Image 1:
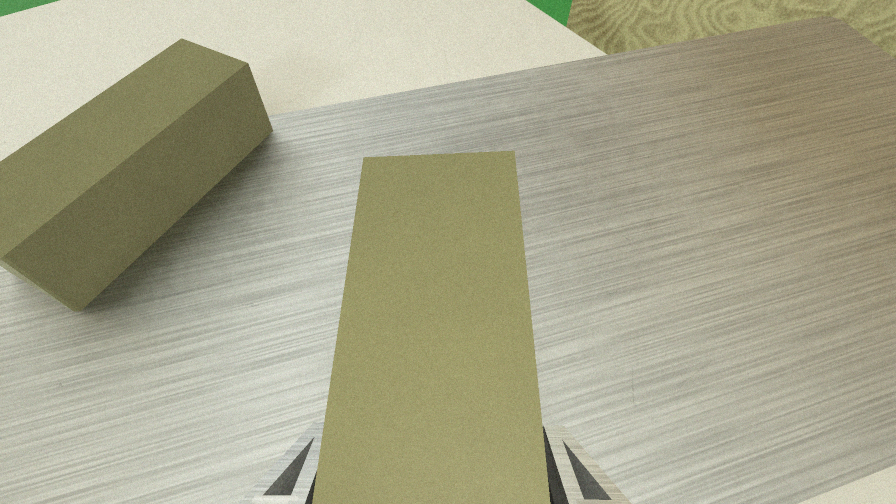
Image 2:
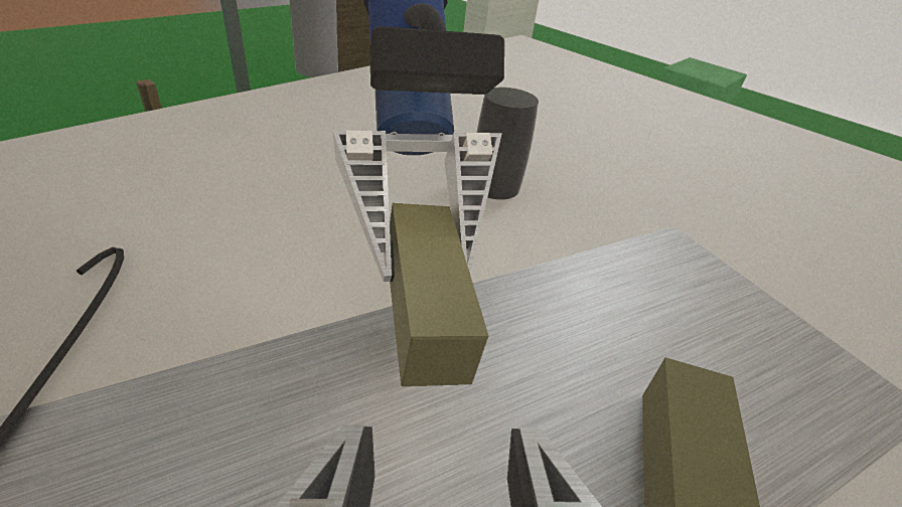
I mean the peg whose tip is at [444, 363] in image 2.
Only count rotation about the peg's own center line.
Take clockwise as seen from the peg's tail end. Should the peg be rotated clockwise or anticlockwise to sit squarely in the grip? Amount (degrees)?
Clockwise, 5 degrees
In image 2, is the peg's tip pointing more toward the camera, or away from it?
Toward
